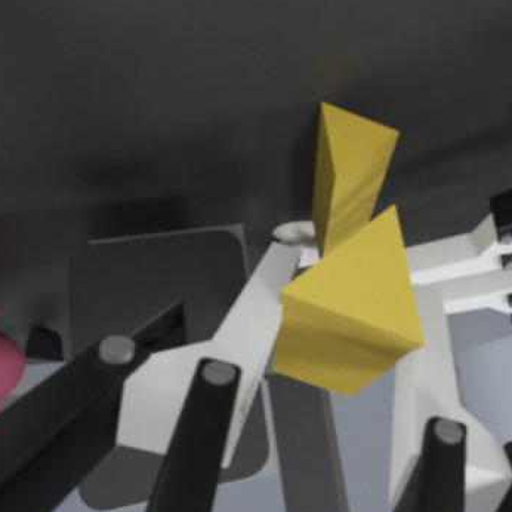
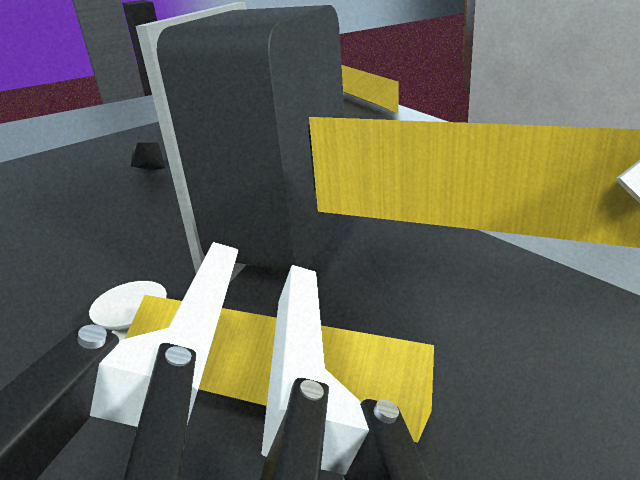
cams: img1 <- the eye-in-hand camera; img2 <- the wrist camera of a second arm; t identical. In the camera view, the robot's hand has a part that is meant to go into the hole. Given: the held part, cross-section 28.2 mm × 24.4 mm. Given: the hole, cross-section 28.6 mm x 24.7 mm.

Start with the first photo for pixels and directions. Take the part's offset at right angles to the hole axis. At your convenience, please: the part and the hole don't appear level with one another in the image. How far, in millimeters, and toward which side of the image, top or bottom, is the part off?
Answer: Toward the bottom, 9.6 mm

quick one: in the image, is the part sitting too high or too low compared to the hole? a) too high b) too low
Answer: b

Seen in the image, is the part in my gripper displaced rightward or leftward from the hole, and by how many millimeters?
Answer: Rightward, 56.9 mm

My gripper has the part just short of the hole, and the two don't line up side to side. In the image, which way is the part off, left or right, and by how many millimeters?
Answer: Right, 56.9 mm
